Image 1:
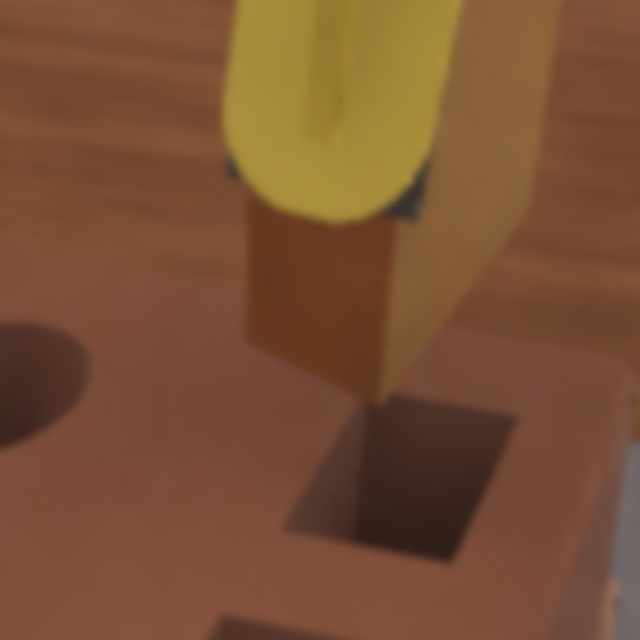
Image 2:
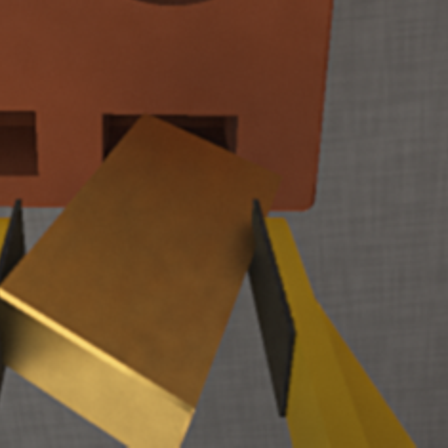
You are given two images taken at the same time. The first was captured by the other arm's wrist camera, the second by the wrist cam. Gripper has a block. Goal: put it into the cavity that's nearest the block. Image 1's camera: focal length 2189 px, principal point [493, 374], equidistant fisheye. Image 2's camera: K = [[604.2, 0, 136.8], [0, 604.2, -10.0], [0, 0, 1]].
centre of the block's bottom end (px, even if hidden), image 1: [391, 277]
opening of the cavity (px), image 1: [406, 470]
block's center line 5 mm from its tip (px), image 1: [393, 250]
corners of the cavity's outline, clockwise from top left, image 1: [367, 387], [520, 416], [452, 565], [279, 530]
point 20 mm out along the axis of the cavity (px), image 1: [421, 325]
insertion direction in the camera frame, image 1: [-0.10, 0.90, 0.43]
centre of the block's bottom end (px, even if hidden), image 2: [203, 168]
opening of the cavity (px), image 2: [169, 146]
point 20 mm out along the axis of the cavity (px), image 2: [171, 184]
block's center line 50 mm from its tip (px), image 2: [118, 315]
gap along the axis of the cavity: 21.9 mm
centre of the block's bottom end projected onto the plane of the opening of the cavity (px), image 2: [197, 128]
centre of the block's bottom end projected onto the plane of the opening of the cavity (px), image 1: [376, 433]
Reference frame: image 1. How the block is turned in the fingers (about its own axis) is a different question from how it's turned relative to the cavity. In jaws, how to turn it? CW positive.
-12°
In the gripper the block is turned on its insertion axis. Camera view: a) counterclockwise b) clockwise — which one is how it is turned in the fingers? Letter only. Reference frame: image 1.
b
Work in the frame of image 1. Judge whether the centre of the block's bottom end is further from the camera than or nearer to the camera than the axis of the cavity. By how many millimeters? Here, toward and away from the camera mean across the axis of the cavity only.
further, 9.3 mm
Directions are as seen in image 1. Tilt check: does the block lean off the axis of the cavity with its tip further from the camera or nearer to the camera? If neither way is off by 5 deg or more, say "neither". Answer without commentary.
further
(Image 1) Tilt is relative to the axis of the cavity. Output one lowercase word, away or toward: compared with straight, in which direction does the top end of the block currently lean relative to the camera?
toward
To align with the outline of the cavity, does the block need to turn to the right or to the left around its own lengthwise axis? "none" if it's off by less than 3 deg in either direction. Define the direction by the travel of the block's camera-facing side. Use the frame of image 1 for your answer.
right
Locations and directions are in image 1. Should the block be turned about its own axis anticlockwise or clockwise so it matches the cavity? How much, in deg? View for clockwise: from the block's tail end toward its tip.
anticlockwise, 14 deg
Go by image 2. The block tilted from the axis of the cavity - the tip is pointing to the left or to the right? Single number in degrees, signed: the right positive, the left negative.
24
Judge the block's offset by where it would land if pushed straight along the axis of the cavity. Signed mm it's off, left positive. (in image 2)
-8.9 mm
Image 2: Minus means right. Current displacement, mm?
-8.9 mm
